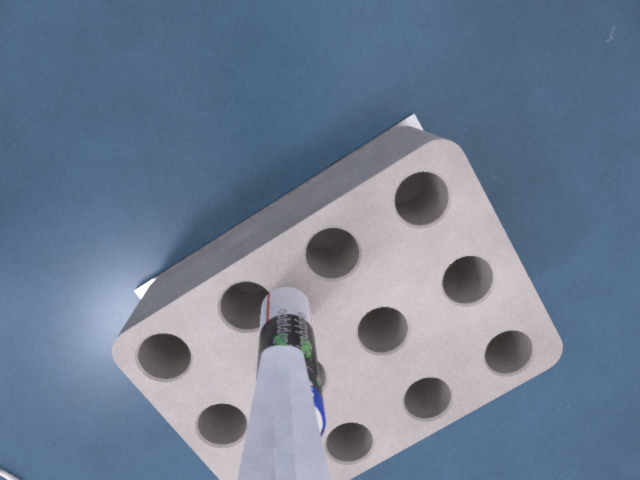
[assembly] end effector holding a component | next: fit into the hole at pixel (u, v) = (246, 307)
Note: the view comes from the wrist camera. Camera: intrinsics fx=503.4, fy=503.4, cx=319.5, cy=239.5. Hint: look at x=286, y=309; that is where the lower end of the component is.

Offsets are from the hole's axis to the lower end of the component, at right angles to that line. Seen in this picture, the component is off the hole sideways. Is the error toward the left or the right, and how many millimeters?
Toward the right, 14 mm
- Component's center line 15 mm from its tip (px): x=286, y=328
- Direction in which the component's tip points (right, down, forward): [-0.08, -0.31, 0.95]
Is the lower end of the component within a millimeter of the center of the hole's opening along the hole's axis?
Yes
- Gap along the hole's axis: 0 mm
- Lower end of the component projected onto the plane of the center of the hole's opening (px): x=286, y=308
